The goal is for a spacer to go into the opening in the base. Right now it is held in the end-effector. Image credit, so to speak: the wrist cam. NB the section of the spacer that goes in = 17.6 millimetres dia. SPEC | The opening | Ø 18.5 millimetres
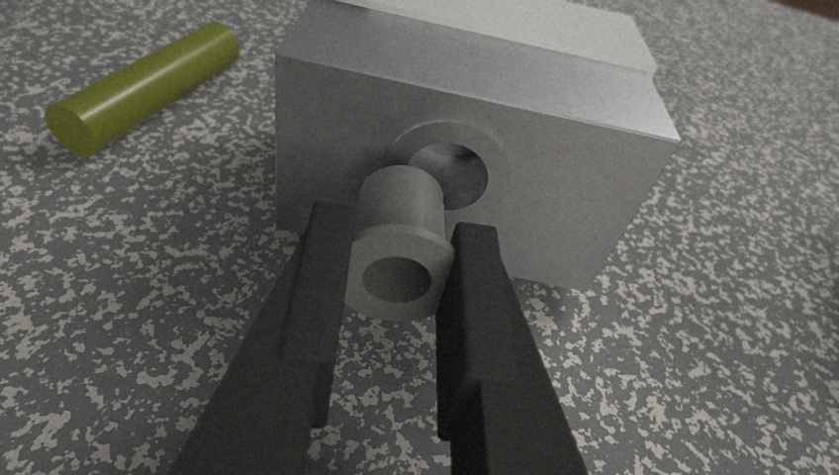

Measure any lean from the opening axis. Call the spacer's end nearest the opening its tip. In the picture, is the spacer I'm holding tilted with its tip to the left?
Yes

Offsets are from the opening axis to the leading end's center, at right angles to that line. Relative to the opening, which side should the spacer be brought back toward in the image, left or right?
Right

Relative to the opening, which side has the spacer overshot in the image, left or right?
Left

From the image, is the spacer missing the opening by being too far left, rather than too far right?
Yes
